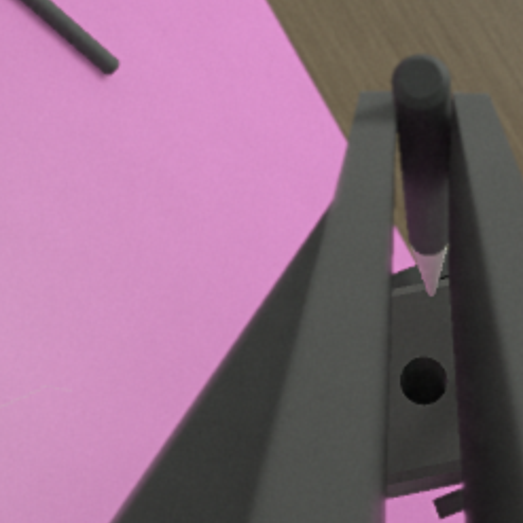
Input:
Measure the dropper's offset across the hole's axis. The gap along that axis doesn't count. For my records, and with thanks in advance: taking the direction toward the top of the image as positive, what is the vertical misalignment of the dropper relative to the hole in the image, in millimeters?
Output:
+12.5 mm
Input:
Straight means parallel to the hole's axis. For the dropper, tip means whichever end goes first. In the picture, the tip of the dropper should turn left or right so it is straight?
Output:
left
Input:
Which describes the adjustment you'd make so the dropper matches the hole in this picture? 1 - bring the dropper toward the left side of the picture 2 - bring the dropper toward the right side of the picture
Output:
1
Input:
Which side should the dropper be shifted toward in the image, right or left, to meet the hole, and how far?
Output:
Left, 1.0 mm
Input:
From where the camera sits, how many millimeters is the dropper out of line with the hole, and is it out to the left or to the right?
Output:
1.0 mm, to the right
